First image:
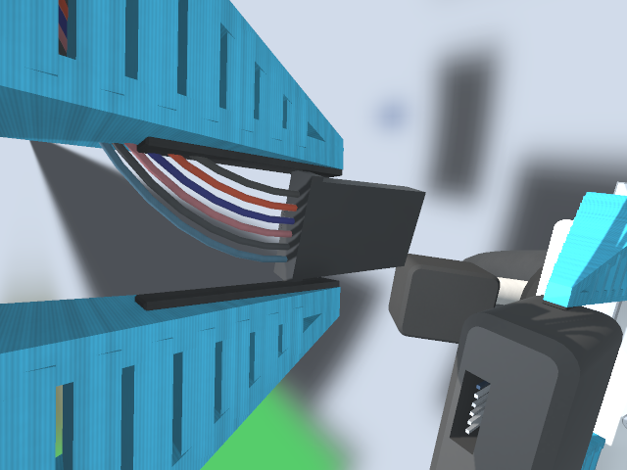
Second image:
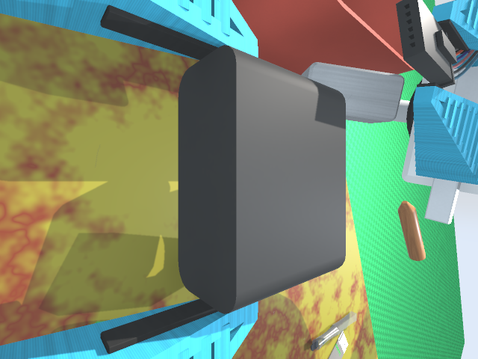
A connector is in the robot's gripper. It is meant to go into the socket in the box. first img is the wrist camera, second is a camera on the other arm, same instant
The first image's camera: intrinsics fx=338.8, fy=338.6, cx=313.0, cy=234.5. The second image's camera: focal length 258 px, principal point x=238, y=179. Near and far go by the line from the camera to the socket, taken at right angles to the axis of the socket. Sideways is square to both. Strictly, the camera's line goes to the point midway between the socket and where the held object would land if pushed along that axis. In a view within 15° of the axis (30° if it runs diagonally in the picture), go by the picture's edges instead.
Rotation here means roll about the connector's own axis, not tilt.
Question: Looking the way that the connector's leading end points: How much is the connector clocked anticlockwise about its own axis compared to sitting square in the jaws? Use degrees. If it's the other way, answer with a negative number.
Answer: -18
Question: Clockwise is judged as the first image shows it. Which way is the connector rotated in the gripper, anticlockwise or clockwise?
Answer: clockwise
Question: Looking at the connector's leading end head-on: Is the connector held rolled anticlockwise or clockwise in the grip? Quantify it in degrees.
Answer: anticlockwise, 18°
